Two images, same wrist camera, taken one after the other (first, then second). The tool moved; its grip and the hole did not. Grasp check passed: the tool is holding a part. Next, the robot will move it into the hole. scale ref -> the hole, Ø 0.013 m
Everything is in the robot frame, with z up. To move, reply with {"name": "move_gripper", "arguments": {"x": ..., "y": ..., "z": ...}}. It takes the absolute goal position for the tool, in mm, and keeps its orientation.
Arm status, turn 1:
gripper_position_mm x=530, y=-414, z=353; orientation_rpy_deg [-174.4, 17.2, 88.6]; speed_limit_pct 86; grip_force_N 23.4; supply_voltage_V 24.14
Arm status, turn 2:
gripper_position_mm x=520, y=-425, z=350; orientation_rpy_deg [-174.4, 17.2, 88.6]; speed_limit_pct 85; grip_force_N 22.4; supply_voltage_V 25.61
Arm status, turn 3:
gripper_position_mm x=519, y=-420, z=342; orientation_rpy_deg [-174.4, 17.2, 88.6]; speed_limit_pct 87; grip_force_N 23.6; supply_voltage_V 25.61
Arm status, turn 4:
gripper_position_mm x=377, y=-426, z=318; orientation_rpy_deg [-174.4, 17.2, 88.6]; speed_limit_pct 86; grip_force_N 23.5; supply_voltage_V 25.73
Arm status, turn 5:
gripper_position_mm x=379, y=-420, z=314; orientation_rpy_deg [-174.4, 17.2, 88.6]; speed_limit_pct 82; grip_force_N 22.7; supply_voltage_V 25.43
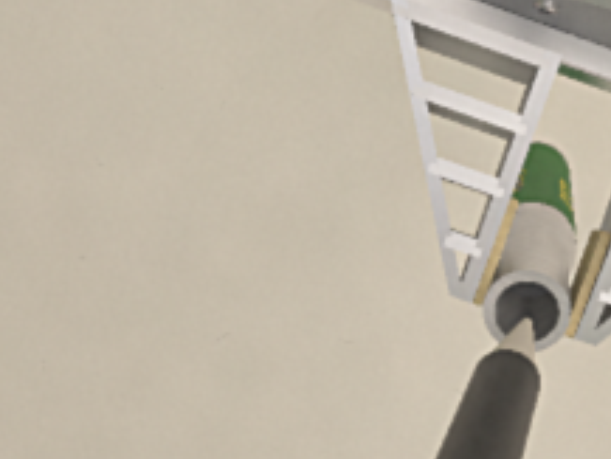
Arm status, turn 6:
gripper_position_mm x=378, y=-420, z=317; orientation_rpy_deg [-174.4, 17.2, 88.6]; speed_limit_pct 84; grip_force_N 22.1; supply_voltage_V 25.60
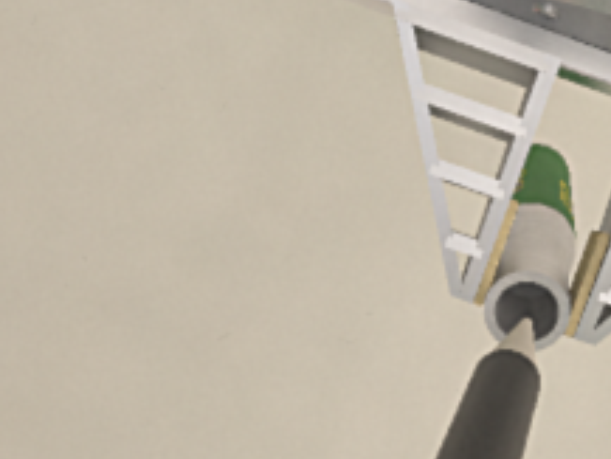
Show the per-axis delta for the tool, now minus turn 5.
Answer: x=-1, y=0, z=3
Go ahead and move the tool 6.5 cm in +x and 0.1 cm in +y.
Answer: {"name": "move_gripper", "arguments": {"x": 443, "y": -419, "z": 317}}
